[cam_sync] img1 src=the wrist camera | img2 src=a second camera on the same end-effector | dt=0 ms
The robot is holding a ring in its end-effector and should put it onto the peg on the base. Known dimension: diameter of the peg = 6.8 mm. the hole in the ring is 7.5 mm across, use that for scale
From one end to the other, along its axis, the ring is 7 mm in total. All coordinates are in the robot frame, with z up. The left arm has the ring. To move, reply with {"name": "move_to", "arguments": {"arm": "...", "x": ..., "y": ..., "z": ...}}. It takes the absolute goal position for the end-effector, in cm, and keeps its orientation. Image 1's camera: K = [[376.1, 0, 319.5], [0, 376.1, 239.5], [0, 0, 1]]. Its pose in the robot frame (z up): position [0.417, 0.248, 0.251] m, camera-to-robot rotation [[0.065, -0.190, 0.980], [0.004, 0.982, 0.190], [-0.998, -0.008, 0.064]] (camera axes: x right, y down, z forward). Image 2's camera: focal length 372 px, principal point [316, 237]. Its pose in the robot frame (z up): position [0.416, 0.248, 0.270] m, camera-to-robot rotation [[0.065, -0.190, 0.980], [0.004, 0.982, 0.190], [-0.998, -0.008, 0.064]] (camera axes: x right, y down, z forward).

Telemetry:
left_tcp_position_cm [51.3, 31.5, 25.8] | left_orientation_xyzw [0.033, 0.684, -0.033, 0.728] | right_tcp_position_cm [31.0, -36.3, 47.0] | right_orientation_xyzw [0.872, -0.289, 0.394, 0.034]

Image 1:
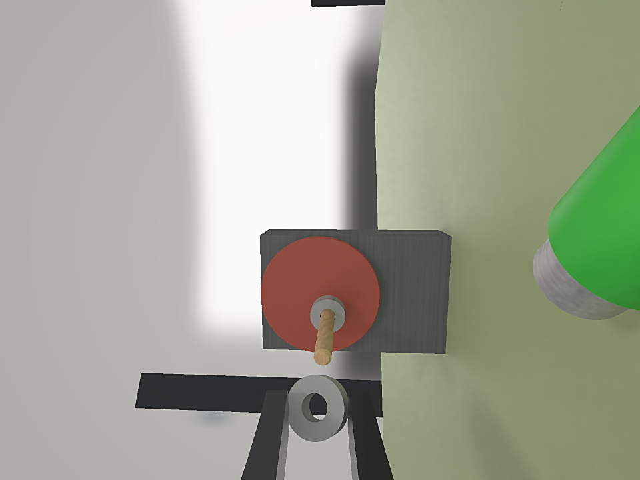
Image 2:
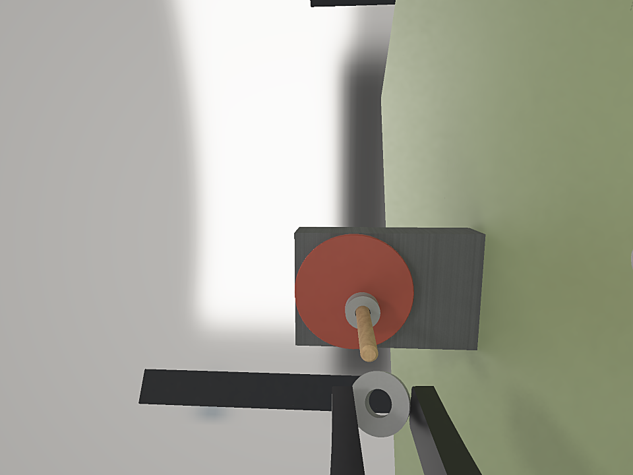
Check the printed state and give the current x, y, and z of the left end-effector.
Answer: [51.3, 31.5, 25.8]
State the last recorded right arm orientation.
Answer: [0.872, -0.289, 0.394, 0.034]
